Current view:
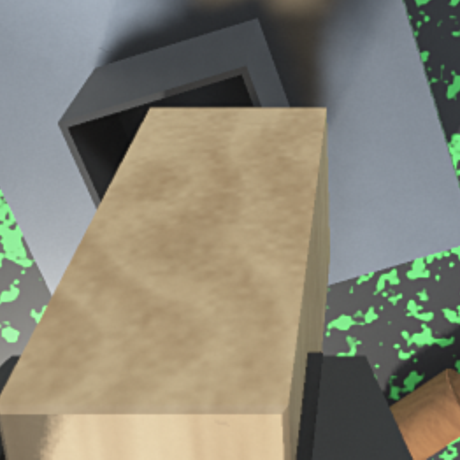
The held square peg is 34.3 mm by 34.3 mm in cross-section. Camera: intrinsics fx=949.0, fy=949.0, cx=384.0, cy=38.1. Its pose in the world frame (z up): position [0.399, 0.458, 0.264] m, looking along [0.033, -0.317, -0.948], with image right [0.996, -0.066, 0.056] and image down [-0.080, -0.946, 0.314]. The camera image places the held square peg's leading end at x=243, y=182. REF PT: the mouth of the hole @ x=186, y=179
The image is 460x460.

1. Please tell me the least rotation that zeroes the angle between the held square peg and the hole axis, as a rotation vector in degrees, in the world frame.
[-3, 3, 0]

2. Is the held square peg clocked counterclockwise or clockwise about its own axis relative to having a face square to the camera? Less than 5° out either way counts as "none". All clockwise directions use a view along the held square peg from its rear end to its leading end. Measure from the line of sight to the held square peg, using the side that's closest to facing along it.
Counterclockwise

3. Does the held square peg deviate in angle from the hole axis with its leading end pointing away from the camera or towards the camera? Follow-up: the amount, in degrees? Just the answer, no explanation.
Towards, 4.2°

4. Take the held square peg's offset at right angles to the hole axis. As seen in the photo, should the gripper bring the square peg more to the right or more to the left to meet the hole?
It should bring it more to the left.

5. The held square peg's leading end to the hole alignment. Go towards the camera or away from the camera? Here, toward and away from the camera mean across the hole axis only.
Away

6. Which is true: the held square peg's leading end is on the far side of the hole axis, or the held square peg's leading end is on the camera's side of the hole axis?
Camera's side

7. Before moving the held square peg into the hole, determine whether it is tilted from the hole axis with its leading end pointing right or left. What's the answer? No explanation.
Right

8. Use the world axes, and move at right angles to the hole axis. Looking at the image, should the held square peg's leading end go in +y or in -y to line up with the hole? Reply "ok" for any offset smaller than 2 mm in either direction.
ok

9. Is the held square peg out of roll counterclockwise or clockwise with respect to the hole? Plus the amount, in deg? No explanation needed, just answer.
Clockwise, 16.6°

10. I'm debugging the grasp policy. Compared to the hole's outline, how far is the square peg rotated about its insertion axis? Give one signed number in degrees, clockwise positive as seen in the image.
16.6°

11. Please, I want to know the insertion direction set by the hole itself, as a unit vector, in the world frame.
[0.00, 0.00, -1.00]
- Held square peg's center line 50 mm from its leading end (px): x=198, y=350
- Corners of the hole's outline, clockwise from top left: x=67, y=127, x=241, y=74, x=300, y=229, x=135, y=278
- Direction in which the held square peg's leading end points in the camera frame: [0.00, -0.37, 0.93]
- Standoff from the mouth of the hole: 2.1 mm
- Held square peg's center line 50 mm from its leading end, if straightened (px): x=216, y=333
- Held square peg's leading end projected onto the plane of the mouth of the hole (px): x=244, y=177
